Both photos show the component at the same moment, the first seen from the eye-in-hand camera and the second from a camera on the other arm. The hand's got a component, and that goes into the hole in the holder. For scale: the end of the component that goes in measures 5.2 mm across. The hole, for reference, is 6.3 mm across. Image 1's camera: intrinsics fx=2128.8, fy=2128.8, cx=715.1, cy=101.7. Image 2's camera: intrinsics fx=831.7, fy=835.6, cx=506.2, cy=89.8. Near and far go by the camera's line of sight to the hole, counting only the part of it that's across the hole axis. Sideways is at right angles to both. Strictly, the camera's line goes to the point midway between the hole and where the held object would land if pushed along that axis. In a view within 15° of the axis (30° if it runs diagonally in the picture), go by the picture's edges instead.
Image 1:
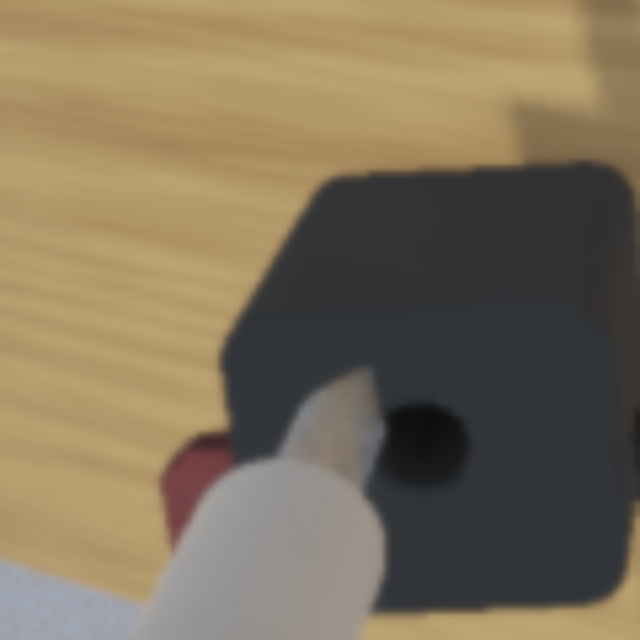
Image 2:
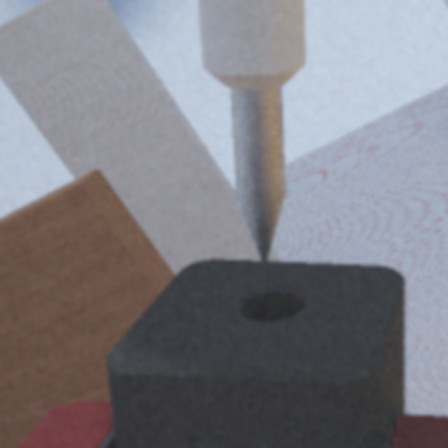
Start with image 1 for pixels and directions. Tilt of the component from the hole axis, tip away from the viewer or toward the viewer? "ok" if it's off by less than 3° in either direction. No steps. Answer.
ok
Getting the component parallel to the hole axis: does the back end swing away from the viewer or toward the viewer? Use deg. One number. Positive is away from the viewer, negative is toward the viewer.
0.0
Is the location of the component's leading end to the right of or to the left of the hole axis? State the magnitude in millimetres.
left, 5.2 mm
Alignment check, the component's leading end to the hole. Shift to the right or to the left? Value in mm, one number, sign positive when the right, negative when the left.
+5.2
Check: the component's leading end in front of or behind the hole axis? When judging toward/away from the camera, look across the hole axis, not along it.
in front
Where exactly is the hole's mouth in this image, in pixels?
(421, 448)
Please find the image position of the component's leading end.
(364, 372)
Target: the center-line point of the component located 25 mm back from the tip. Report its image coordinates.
(276, 574)
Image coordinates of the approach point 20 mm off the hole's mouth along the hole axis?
(365, 611)
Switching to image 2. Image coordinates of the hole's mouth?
(272, 303)
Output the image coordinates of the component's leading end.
(264, 259)
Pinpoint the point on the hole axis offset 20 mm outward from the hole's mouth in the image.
(263, 117)
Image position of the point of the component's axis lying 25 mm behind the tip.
(253, 36)
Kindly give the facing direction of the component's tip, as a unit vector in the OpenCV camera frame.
[-0.03, 0.97, 0.26]
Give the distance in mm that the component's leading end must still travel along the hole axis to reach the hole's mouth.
1.7 mm
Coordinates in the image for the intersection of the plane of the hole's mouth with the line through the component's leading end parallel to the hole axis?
(265, 273)
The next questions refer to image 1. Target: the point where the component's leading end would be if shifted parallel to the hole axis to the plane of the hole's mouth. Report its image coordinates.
(369, 360)
